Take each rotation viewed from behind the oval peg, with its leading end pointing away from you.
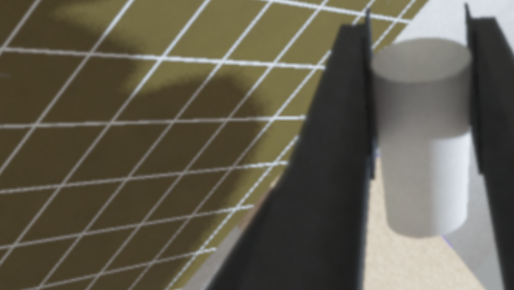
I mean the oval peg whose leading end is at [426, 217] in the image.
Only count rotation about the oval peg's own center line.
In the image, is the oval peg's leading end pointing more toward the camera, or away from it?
Away
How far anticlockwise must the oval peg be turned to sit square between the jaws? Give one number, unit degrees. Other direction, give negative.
-4.6
